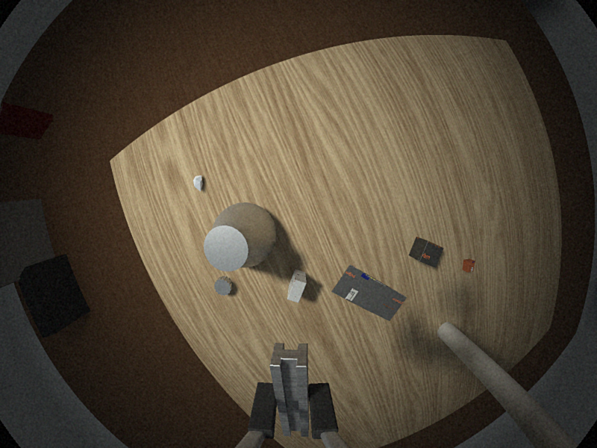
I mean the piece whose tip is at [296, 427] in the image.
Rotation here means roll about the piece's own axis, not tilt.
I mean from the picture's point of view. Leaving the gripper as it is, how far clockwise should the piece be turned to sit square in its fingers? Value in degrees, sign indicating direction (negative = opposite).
-4
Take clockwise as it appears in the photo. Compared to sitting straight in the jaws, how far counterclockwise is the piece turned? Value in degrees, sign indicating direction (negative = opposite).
-4
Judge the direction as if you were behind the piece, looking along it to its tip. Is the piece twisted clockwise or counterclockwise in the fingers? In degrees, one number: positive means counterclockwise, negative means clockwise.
-4
